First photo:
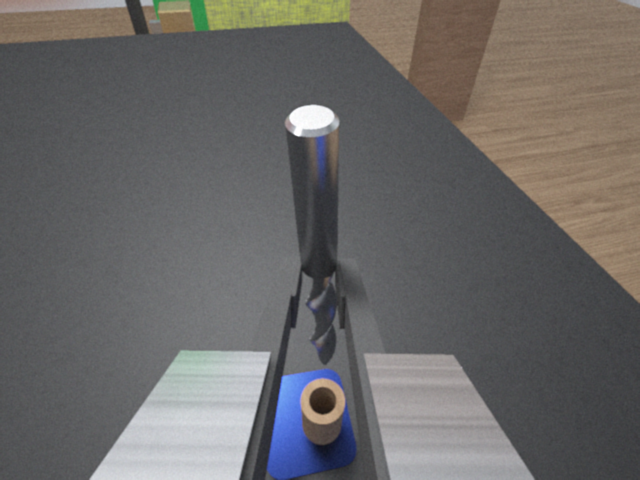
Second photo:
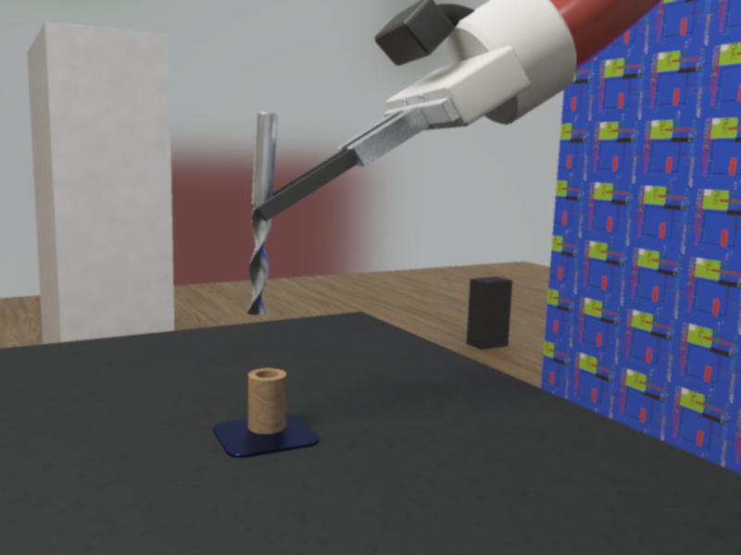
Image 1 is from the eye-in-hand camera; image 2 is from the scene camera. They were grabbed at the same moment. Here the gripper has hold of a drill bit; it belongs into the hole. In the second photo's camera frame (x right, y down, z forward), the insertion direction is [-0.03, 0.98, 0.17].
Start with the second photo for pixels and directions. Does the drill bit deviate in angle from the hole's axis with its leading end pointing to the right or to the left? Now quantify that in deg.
3° left
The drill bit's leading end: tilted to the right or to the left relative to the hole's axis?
left
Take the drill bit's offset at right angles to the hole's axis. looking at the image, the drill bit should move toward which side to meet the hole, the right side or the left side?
the right side
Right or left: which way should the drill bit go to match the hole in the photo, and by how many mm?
Right, 7.0 mm
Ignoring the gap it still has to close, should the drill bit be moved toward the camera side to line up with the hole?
No
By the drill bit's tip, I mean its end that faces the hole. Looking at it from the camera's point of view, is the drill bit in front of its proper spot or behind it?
front
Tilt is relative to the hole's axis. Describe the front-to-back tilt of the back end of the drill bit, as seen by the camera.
Leaning toward the camera
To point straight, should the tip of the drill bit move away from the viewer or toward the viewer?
toward
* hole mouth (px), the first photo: [322, 400]
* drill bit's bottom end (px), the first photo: [323, 352]
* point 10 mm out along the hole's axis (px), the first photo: [323, 393]
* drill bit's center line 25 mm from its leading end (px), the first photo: [322, 327]
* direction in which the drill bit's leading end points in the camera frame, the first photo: [0.02, 0.66, 0.75]
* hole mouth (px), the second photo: [267, 374]
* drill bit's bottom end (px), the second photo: [256, 313]
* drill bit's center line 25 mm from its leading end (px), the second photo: [258, 275]
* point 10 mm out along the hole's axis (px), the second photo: [267, 359]
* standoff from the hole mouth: 40.6 mm
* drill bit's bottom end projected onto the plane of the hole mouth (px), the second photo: [256, 375]
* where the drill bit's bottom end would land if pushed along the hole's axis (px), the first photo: [321, 387]
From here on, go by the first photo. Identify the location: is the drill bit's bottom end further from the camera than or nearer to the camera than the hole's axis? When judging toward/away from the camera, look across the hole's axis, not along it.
further
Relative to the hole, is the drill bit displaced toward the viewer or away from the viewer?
Away from the viewer
